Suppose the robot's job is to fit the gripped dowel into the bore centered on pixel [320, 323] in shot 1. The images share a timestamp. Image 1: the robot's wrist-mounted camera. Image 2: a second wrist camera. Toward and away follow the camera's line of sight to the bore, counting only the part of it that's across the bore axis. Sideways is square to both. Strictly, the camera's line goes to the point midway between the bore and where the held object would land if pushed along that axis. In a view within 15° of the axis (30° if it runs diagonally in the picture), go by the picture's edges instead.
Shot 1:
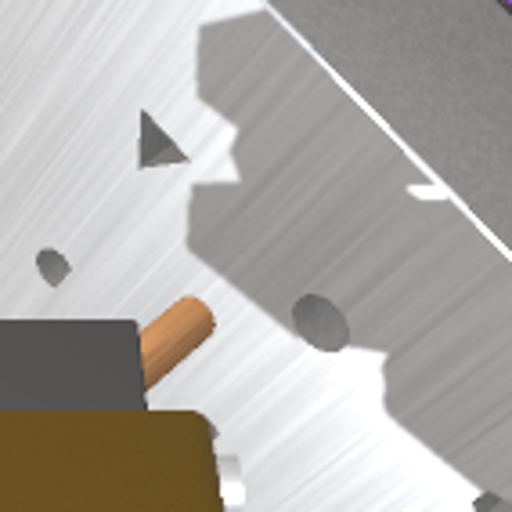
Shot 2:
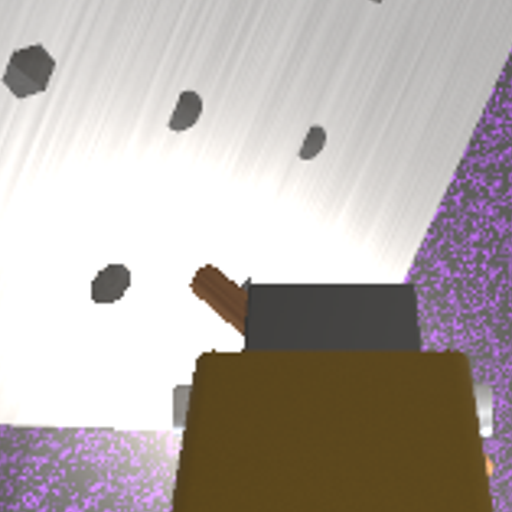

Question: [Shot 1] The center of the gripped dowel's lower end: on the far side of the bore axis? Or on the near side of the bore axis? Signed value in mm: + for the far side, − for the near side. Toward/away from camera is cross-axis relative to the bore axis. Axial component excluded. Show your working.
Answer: Shot 1: tip at [195, 317], bore at [320, 323]
Shot 2: tip at [204, 280], bore at [110, 284]
Let g be the gap along the axis, d the offset away from shot 1's camera, and s the offset downward in shot 1
s ≈ -8.4 mm
In shot 1 it looks 8.3 mm out along the axis: 0.7 g + 0.71 d + 0.03 s = 8.3
In shot 2 it looks 8.2 mm out along the axis: 0.7 g - 0.32 d - 0.63 s = 8.2
Solving: g = 6.7 mm, d = 5.5 mm
So: 5.5
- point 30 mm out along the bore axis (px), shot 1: [137, 498]
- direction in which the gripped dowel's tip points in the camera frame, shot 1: [0.63, -0.36, 0.68]
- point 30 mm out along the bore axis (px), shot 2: [250, 414]
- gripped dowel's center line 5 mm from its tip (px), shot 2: [227, 299]
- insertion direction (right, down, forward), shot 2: [-0.63, -0.37, 0.68]
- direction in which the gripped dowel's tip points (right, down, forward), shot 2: [-0.63, -0.37, 0.68]
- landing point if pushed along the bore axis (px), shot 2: [175, 255]
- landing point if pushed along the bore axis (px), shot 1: [233, 284]

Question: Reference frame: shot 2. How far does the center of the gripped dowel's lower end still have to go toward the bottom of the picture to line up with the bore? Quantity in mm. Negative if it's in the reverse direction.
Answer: 8.4

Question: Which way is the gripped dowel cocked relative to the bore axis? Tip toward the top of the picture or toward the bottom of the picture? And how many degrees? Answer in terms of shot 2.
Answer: 0°

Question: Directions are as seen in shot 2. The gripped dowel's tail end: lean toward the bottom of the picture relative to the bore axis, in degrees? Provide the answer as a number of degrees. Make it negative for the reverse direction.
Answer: 0
